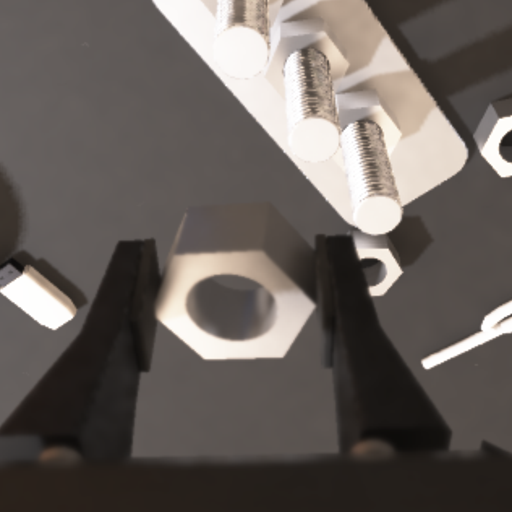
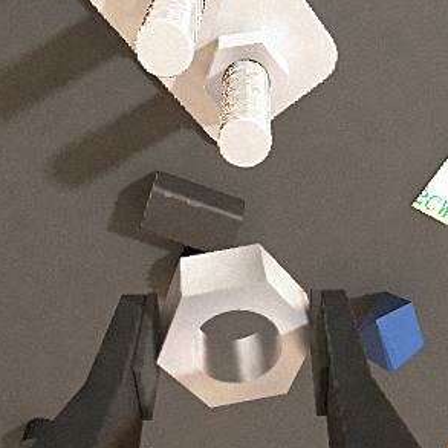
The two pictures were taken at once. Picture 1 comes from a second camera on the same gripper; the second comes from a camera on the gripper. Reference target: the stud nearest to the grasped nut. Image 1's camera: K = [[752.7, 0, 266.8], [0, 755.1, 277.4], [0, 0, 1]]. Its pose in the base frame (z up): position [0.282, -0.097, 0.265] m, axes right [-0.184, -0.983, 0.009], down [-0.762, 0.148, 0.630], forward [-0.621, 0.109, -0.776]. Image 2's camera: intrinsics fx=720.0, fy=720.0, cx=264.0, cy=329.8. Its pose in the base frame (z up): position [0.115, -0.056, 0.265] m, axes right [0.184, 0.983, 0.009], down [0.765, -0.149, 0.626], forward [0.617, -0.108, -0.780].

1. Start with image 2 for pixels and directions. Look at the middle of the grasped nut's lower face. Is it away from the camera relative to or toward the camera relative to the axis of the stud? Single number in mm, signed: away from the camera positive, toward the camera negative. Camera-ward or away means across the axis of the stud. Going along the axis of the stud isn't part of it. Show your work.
Image 2: leading end at [231, 306], stud at [244, 143]
Image 1: leading end at [240, 258], stud at [241, 53]
Let g be the gap along the axis, d the offset away from image 2's camera, and s the offset to the right in image 2
s ≈ -1.6 mm
In image 2 it looks 30.9 mm out along the axis: 0.41 g + 0.91 d + 0.01 s = 30.9
In image 1 it looks 36.8 mm out along the axis: 0.38 g - 0.92 d + 0.01 s = 36.8
Solving: g = 85.7 mm, d = -4.6 mm
So: -4.6
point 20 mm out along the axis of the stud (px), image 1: [240, 85]
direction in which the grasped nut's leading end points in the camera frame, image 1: [0.09, -0.67, 0.74]
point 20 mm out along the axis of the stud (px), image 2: [243, 175]
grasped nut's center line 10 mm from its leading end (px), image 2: [235, 336]
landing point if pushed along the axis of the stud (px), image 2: [239, 128]
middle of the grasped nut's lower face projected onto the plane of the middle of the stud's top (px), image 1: [246, 69]
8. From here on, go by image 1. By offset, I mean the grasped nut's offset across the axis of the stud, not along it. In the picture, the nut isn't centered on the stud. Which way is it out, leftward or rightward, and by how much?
Rightward, 1.6 mm
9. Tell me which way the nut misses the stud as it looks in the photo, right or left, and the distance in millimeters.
Right, 1.6 millimeters
